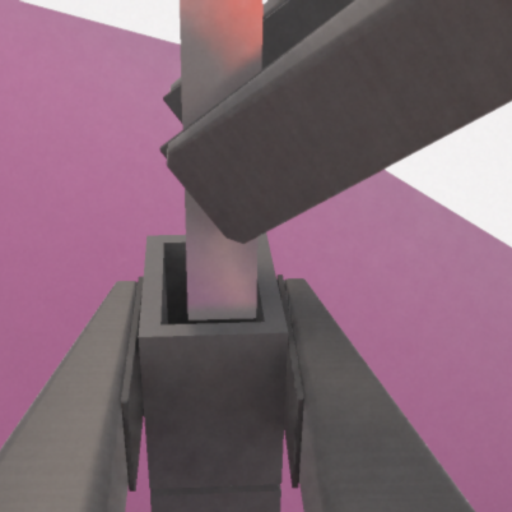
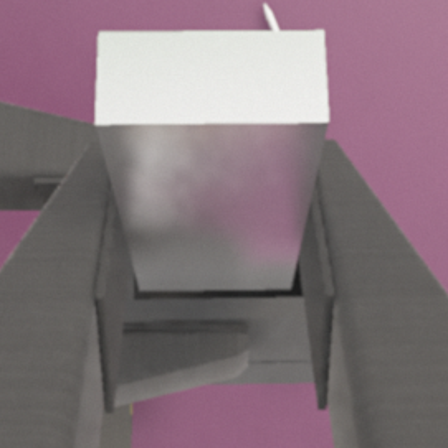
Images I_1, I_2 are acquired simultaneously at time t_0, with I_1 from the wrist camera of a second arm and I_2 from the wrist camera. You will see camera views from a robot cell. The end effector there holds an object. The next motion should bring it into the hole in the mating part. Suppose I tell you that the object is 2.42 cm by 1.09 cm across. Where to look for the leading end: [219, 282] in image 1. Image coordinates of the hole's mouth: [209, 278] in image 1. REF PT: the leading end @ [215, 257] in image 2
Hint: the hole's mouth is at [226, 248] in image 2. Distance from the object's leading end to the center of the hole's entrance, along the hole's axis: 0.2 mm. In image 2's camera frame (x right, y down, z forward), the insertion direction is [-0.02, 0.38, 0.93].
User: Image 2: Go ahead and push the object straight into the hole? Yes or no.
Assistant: Yes. It's lined up and straight, so push it straight in.
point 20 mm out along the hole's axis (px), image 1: [208, 170]
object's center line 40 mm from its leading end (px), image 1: [217, 45]
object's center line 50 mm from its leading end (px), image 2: [212, 128]
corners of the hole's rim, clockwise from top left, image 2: [135, 202], [315, 200], [320, 297], [133, 299]
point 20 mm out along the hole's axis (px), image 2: [227, 205]
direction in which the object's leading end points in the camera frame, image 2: [-0.02, 0.37, 0.93]
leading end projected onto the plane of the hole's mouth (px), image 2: [215, 258]
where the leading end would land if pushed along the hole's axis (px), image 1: [219, 283]
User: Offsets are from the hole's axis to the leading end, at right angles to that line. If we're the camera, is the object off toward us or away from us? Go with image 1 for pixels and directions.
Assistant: toward us
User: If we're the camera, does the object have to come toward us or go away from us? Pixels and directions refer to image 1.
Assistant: away from us
